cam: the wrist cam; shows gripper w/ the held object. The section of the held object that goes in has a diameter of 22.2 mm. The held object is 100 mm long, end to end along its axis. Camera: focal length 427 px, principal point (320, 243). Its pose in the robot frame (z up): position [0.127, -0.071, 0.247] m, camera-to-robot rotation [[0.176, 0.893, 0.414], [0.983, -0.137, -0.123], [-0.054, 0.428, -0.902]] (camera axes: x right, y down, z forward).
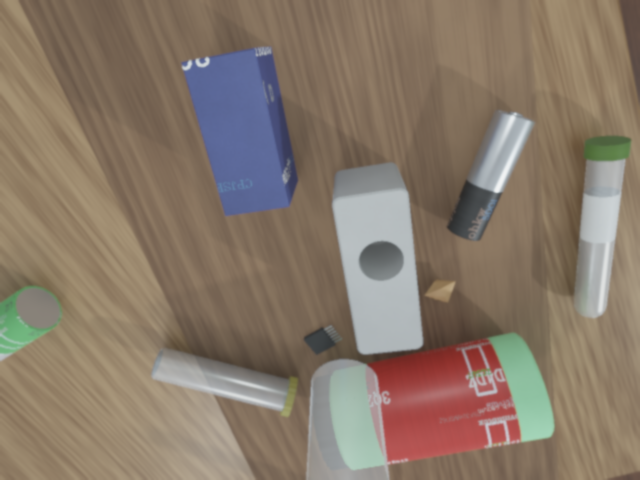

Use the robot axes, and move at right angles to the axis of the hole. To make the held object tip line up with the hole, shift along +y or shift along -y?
+y
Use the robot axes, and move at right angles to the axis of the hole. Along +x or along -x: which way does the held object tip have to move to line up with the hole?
+x
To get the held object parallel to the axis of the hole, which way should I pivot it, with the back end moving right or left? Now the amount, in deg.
Left, 1.3°
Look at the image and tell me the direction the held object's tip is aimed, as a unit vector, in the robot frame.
[-0.08, -0.02, -1.00]
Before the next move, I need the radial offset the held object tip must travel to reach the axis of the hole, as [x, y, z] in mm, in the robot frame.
[3.1, 18.6, 0.0]
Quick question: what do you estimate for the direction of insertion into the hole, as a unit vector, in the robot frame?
[0.00, 0.00, -1.00]
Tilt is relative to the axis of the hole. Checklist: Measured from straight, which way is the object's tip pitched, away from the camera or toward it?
The tip is pitched 4.7° toward the camera.
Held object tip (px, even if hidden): (344, 381)
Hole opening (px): (381, 261)
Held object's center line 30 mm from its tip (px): (347, 465)
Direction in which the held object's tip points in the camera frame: [0.02, -0.50, 0.87]
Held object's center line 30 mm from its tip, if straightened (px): (343, 460)
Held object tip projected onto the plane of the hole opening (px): (345, 260)
